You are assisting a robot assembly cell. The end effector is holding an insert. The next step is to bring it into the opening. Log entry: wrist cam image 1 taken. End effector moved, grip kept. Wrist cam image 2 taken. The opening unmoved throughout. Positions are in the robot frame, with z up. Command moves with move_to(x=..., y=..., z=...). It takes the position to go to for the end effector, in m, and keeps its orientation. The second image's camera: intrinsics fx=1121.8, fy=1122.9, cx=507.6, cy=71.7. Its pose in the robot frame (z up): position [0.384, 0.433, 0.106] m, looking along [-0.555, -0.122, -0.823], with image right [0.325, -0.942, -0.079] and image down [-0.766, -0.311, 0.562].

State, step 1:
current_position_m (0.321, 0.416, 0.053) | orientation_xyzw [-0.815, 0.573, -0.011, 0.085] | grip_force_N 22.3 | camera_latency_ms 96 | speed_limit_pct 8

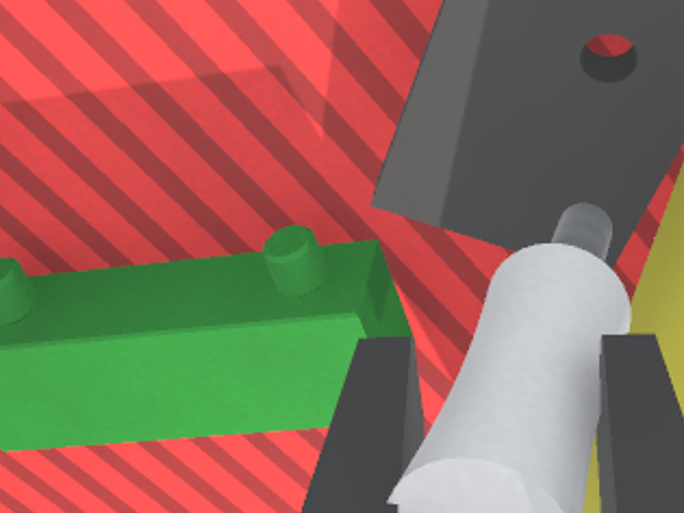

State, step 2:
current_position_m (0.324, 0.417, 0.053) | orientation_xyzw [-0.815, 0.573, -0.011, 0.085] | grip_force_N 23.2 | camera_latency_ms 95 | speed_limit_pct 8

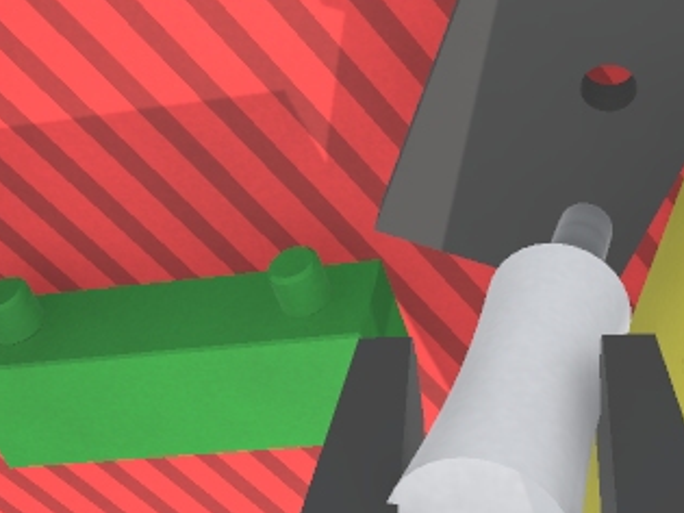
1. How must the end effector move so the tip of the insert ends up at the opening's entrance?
move_to(x=0.330, y=0.417, z=0.039)
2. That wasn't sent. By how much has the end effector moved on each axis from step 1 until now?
(0.003, 0.001, 0.000)
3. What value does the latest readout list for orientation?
[-0.815, 0.573, -0.011, 0.085]
